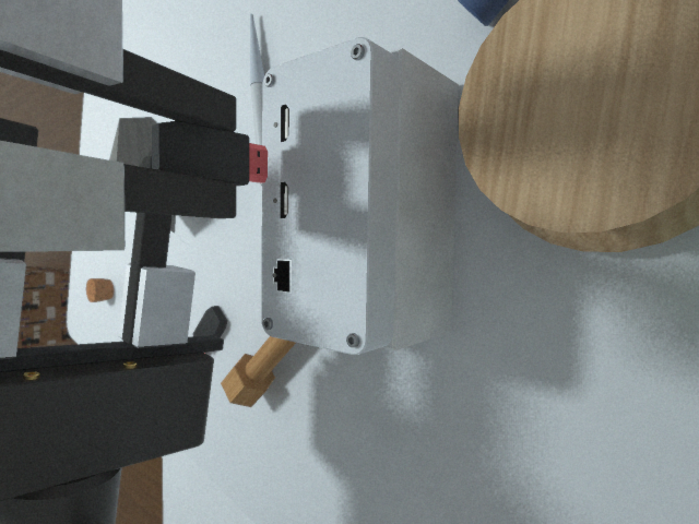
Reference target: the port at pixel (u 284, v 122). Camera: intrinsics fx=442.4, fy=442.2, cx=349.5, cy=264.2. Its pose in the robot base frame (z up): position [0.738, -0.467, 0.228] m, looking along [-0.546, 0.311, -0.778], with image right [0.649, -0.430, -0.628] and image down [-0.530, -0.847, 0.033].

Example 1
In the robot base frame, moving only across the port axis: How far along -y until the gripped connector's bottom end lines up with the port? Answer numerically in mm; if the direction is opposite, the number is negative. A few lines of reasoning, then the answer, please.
Move down in the image ≈ -17.0 mm, along [-0.77, -0.64, 0.00]
Move farther from the camera ≈ 0.3 mm, along [-0.64, 0.77, 0.00]
y: -17.0 × -0.64 + 0.3 × 0.77 = 11.1 mm
=> -11.1
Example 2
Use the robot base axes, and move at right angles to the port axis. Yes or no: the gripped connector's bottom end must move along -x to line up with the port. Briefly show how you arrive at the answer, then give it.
Move down in the image ≈ -17.0 mm, along [-0.77, -0.64, 0.00]
Move farther from the camera ≈ 0.3 mm, along [-0.64, 0.77, 0.00]
x: -17.0 × -0.77 + 0.3 × -0.64 = 12.9 mm
=> No
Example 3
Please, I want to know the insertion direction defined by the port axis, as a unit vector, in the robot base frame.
[0.00, 0.00, -1.00]
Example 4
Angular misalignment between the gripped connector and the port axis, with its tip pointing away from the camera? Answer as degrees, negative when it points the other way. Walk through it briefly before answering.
Tip at (264, 164)
30 mm back along its center line: (189, 152)
If it were straight, that would be at (195, 151)
The difference has a component of 6.0 px farther from the camera
At about 1.66 px/mm, that's 6.0 / 1.66 = 3.6 mm
Its tail end leans asin(3.6 / 30) = 7° that way, so its tip points closer to the camera
=> -7
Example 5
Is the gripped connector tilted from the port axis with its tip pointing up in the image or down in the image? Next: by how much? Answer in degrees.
Up, 2°
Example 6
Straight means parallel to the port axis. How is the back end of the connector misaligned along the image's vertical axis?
Tilted down
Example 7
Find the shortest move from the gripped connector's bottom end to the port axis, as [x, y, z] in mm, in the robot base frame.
[12.9, 11.1, 0.0]
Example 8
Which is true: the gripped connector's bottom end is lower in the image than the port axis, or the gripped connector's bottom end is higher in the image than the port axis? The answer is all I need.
Lower
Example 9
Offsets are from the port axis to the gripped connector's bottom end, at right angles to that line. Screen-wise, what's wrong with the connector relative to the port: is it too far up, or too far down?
It's too far down on the screen.
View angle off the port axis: 49°
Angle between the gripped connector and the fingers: 18°
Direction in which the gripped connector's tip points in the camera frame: [0.72, -0.02, 0.69]
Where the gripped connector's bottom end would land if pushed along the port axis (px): (277, 166)
